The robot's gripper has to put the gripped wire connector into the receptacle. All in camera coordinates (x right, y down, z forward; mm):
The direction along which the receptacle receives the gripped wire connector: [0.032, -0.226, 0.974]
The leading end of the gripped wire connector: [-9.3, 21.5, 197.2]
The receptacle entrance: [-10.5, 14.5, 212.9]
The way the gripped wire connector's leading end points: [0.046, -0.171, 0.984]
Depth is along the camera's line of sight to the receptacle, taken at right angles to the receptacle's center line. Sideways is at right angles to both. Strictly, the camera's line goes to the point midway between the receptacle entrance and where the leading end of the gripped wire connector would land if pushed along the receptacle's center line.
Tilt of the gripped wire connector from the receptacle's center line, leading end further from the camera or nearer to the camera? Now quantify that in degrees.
further, 3 degrees
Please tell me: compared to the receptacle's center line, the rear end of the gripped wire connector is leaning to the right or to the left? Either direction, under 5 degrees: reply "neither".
neither
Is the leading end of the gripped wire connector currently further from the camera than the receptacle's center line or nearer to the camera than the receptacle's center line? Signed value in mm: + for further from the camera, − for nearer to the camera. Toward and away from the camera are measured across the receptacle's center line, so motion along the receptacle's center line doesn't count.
3
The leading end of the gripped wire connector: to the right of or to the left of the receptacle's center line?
right
